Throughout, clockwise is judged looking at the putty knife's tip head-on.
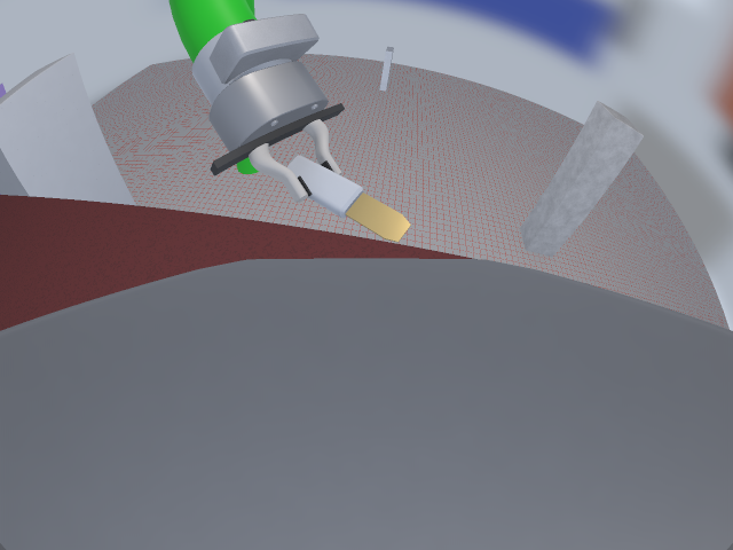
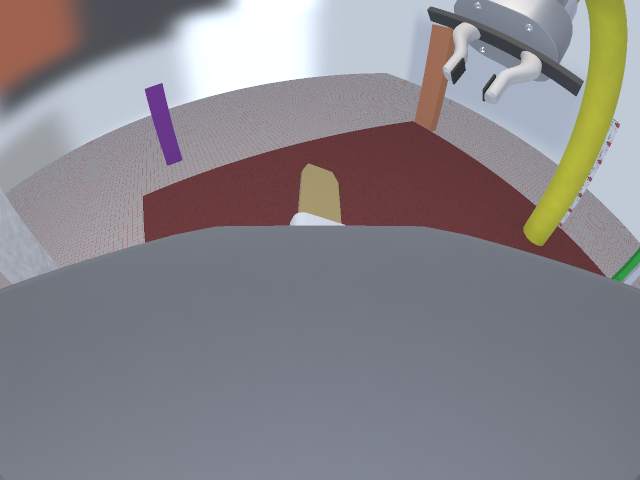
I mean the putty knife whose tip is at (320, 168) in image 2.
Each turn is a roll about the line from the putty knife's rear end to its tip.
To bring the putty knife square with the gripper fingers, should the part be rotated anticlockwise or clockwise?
Clockwise

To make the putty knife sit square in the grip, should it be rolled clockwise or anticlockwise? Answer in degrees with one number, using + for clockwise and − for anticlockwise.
24.4
